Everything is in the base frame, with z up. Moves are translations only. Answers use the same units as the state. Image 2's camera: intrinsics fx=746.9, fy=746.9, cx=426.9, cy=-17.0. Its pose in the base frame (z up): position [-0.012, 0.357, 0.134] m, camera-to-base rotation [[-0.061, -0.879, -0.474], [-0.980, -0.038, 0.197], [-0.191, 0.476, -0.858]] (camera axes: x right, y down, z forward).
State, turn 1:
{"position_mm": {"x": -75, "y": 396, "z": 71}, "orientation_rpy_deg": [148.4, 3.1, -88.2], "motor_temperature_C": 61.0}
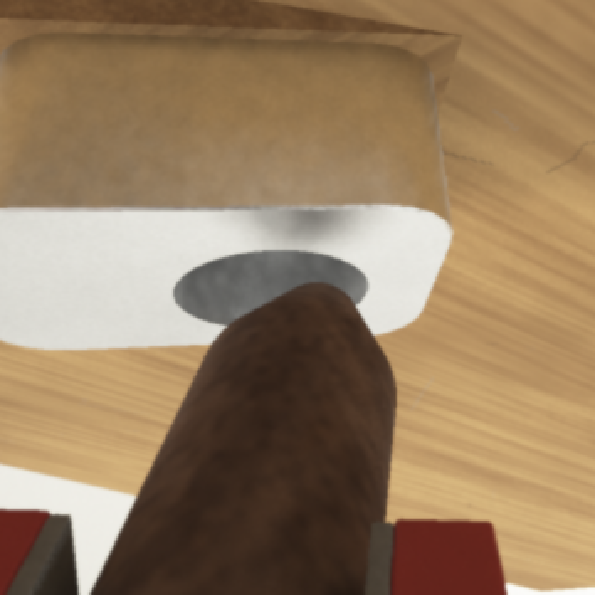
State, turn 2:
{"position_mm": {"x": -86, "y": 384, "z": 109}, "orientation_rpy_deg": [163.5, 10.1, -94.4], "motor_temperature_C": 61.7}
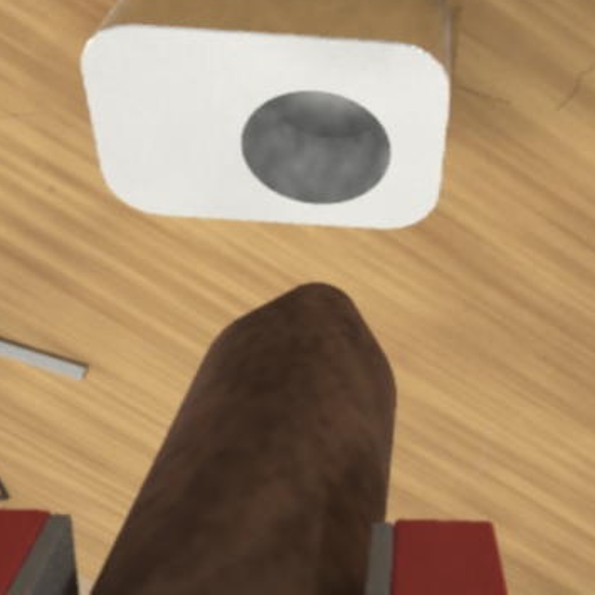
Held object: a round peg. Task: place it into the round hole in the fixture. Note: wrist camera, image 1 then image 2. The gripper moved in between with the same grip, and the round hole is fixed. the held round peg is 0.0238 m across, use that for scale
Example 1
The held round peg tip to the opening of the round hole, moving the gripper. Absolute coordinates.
{"x": -91, "y": 398, "z": 70}
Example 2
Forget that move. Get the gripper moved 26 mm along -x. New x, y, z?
{"x": -112, "y": 384, "z": 109}
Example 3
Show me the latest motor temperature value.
61.7 C
